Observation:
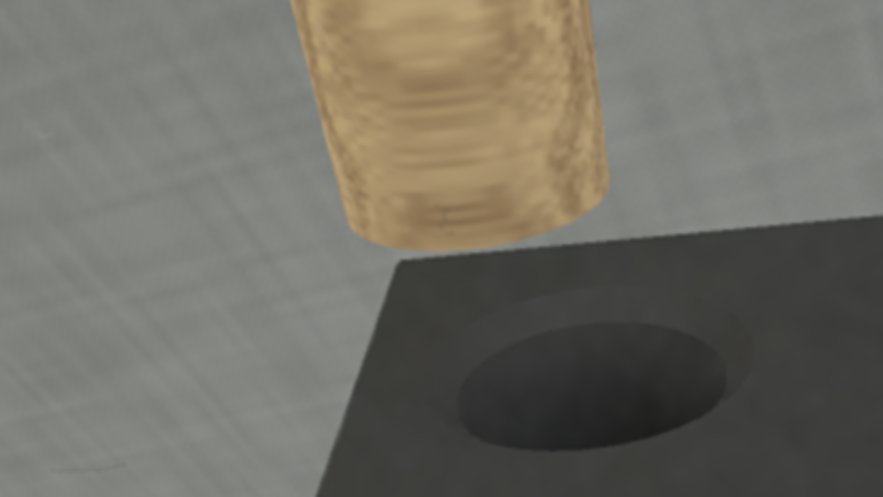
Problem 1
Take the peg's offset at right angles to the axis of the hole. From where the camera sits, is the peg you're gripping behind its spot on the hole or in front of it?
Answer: Behind

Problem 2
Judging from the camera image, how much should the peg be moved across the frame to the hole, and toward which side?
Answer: 6 mm toward the right

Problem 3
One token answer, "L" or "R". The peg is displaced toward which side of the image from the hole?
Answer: L
